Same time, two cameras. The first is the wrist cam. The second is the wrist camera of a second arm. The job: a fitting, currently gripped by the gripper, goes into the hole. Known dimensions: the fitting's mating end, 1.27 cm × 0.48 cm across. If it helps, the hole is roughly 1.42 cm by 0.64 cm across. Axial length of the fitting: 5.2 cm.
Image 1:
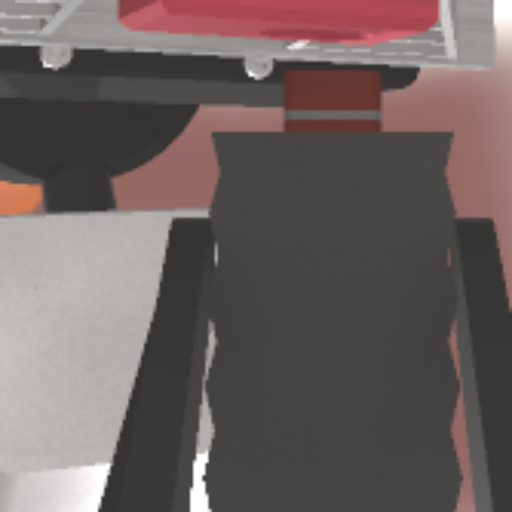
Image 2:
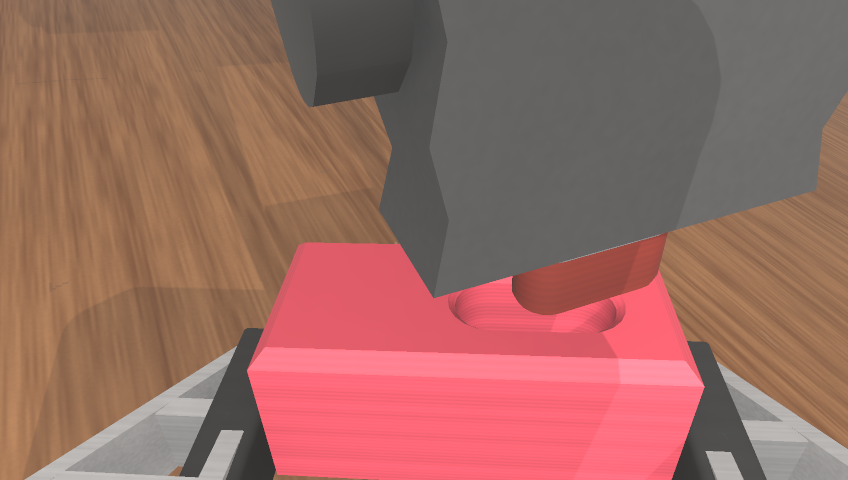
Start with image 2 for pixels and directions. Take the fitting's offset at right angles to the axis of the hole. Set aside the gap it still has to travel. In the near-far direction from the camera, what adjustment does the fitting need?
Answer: Move it farther from the camera.
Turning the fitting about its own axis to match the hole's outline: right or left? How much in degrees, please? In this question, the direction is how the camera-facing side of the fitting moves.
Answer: 25.6° left
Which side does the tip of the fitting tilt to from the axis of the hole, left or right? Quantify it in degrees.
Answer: 0.0°
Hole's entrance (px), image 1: (317, 34)
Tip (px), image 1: (332, 72)
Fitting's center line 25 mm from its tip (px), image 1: (332, 272)
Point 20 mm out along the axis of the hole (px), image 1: (316, 195)
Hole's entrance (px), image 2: (535, 301)
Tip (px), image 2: (585, 283)
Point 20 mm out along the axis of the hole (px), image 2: (557, 84)
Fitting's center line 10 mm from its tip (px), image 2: (602, 174)
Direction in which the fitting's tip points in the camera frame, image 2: [0.03, 0.81, 0.58]
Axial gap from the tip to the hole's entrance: 4.4 mm
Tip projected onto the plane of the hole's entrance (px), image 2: (578, 322)
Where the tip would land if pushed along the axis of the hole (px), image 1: (332, 38)
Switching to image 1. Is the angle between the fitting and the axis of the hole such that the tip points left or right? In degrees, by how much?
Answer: 0.0°
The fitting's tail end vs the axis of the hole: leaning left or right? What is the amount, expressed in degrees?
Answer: 0.0°
